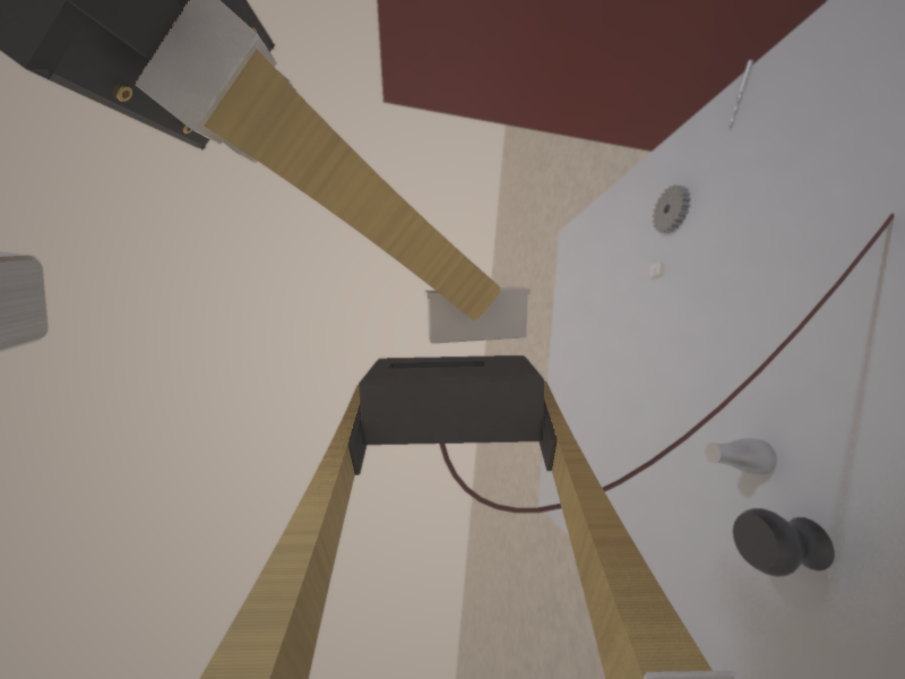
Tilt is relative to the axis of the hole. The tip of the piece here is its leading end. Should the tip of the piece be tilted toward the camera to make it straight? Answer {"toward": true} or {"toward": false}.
{"toward": true}
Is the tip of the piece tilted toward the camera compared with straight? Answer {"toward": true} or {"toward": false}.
{"toward": false}
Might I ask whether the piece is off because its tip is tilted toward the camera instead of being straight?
No
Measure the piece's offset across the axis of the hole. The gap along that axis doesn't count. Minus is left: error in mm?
16 mm
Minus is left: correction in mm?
-16 mm
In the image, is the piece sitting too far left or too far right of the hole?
Right
